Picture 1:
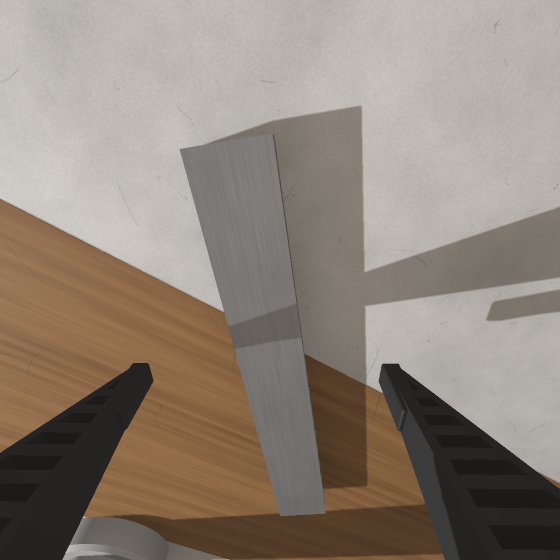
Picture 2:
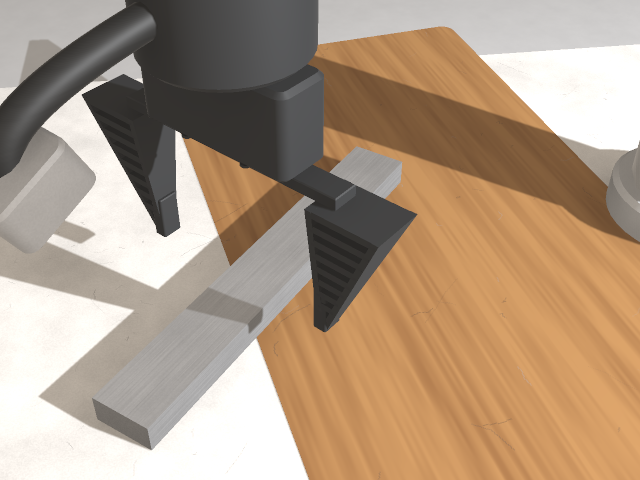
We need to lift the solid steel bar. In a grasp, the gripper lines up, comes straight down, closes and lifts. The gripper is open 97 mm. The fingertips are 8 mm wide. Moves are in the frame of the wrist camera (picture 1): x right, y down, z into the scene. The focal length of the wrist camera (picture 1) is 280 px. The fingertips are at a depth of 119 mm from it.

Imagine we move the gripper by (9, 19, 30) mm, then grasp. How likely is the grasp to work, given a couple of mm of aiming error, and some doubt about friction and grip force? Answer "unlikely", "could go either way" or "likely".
likely

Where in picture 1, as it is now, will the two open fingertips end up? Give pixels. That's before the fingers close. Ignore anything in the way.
(193, 389) and (376, 389)
